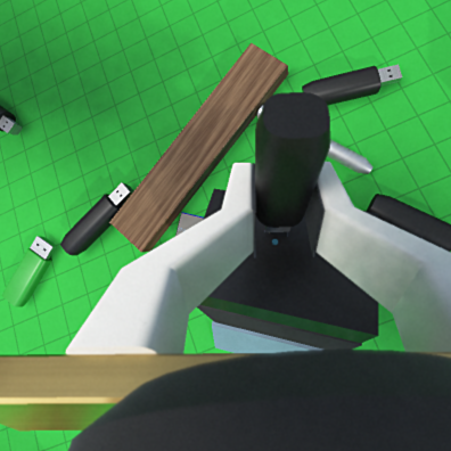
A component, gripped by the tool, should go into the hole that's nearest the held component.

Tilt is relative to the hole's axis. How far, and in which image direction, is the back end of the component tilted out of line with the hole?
4° to the right
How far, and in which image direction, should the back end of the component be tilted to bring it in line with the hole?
4° to the left
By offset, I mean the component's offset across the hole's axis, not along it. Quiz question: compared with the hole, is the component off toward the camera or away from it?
Toward it
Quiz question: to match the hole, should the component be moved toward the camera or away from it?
Away from it
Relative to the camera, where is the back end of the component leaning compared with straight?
Toward the camera
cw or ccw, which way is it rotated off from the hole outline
ccw
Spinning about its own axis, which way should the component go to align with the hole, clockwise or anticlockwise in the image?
It should go clockwise.
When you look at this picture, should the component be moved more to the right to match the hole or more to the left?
right
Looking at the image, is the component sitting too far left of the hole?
Yes
